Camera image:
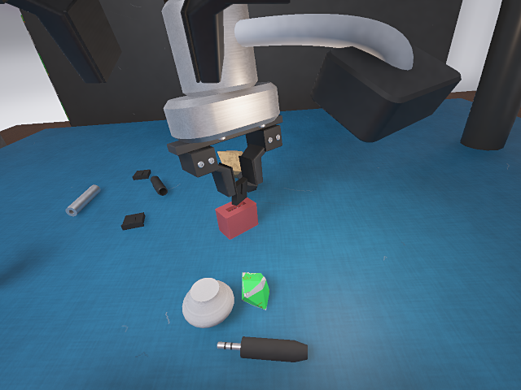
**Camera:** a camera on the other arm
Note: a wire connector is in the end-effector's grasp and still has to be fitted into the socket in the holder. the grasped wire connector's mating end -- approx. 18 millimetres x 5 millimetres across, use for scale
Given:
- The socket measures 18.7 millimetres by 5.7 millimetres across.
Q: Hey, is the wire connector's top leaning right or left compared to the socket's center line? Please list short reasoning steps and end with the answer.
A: Lower end at (239, 201)
10 mm back along its center line: (239, 190)
If it were straight, that would be at (238, 190)
The difference has a component of 1.6 px right
At about 1.21 px/mm, that's 1.6 / 1.21 = 1.3 mm
Its top leans asin(1.3 / 10) = 7° that way, so its lower end points left
So: Right
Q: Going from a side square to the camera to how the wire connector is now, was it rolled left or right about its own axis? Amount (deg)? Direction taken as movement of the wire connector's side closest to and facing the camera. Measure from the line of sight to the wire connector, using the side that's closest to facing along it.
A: Left, 28°
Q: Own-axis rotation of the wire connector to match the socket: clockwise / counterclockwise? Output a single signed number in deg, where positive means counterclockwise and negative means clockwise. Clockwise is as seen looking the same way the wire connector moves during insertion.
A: -27
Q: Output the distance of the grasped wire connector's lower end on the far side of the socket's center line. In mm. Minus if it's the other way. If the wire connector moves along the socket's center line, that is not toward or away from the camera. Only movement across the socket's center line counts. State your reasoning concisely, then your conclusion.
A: Lower end at (239, 201), socket at (235, 206)
Gap along the axis ≈ 8.4 mm
Pushed straight in, it lands at (240, 209)
Its miss has a component of 3.4 px towards the camera
Scale that way ≈ 0.63 px/mm
Offset = 3.4 / 0.63 = 5.4 mm
So: -5.4
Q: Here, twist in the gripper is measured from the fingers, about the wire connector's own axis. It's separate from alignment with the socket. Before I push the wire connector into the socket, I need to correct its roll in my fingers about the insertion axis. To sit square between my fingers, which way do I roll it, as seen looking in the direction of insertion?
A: Clockwise
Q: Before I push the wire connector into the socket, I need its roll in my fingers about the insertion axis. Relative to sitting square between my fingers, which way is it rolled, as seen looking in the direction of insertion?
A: Counterclockwise
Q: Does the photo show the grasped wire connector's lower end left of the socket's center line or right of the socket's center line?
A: Right
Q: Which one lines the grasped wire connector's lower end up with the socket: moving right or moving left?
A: Left
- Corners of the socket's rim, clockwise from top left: (225, 209), (242, 201), (246, 203), (228, 212)
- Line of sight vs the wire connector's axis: 62°
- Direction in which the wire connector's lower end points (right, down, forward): [-0.05, 0.90, 0.44]
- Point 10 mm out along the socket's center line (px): (234, 196)
